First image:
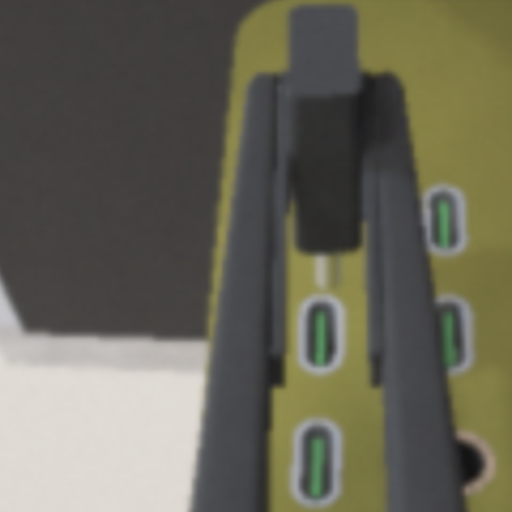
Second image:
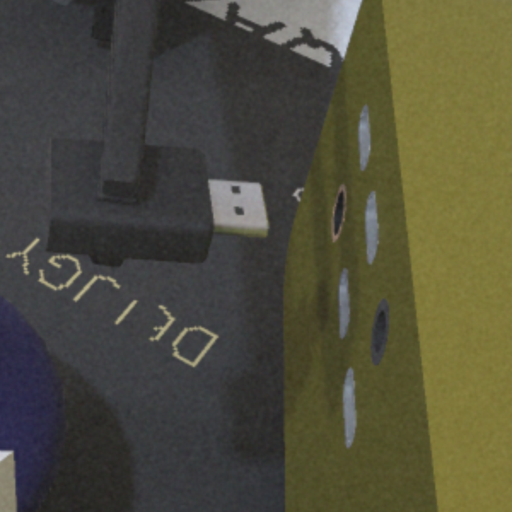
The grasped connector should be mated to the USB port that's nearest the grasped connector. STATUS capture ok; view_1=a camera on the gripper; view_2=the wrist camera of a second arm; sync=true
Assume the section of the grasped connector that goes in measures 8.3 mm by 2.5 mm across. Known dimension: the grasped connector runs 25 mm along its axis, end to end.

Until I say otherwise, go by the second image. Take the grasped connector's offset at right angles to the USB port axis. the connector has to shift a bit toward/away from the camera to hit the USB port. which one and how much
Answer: toward, 1.5 mm

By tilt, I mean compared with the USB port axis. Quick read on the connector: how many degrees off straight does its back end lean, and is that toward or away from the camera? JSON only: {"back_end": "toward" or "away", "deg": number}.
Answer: {"back_end": "toward", "deg": 6}

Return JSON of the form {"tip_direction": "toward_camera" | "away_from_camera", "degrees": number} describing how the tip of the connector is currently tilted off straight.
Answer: {"tip_direction": "away_from_camera", "degrees": 6}

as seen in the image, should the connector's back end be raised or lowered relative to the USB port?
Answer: it should be raised.

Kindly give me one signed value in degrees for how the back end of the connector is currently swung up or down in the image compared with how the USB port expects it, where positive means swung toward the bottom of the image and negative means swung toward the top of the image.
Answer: +4°

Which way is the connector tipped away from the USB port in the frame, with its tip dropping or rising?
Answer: rising
